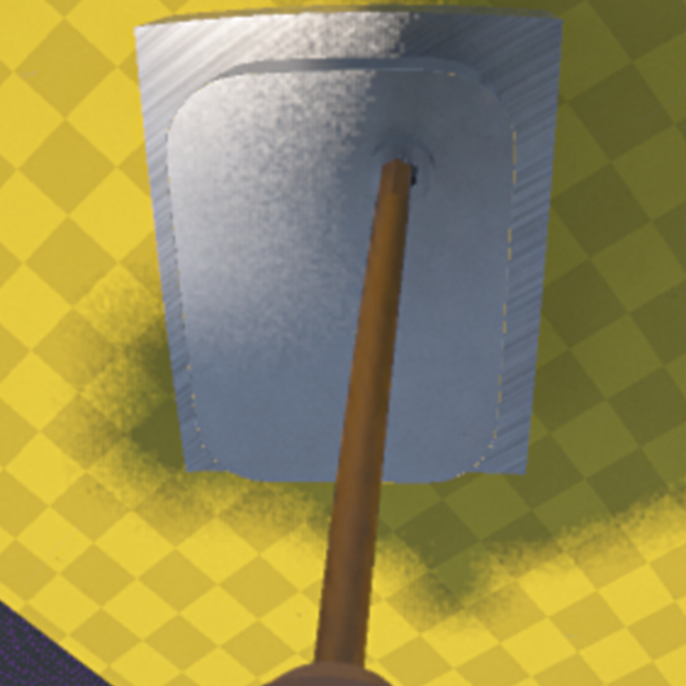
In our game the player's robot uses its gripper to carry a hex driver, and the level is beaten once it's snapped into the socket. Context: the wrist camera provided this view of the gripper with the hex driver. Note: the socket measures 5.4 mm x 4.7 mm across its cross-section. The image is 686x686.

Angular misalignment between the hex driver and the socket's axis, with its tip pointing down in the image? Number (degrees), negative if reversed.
-18
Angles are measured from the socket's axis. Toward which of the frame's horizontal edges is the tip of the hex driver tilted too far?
Toward the top edge
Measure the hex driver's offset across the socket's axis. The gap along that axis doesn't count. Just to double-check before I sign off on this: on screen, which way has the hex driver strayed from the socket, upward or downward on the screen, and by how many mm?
Upward, 1 mm
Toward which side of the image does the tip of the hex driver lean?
Right
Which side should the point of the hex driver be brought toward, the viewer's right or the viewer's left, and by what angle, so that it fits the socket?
The viewer's left, 2°
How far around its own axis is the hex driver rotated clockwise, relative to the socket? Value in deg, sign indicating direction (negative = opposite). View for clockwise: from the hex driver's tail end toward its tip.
-1
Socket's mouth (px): (400, 175)
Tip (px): (397, 170)
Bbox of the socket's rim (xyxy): [384, 159, 416, 191]
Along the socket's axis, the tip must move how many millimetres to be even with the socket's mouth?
Unclear when looking along the axis: probably 0 to 15 mm. A side view would settle it.
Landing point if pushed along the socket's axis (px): (397, 166)
